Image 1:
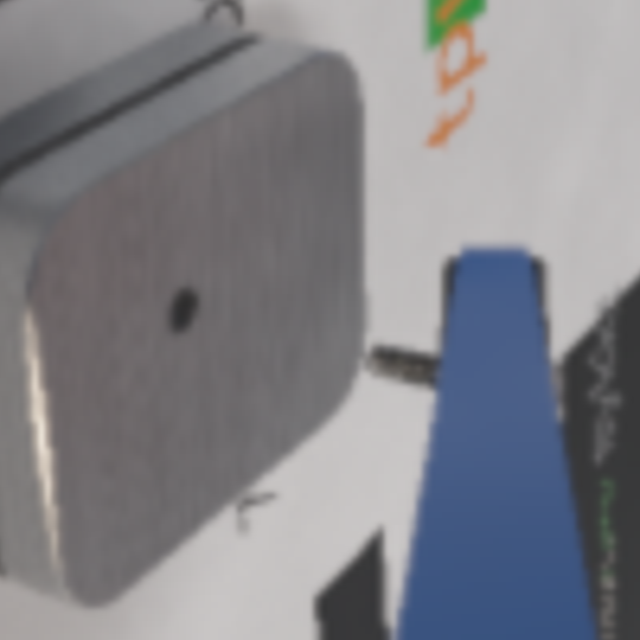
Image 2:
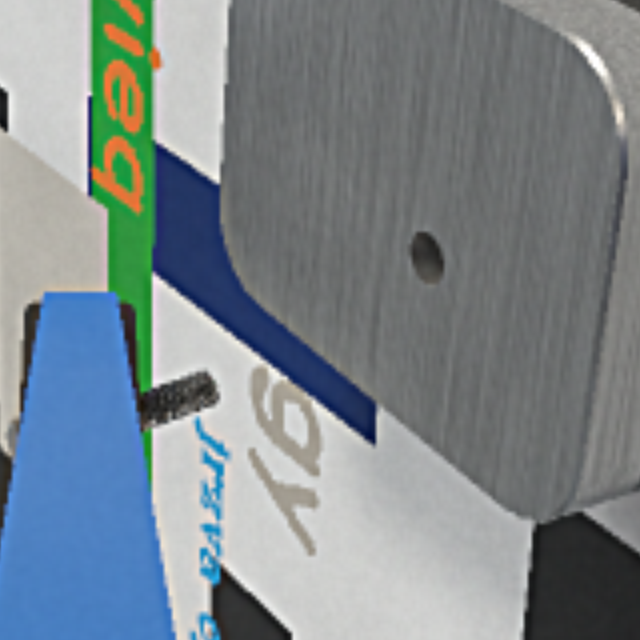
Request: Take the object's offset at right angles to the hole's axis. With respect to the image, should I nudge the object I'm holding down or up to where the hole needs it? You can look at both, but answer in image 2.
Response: up
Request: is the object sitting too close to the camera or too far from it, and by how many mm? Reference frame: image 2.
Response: too close to the camera, 2 mm
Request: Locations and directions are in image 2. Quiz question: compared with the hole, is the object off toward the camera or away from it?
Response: Toward it
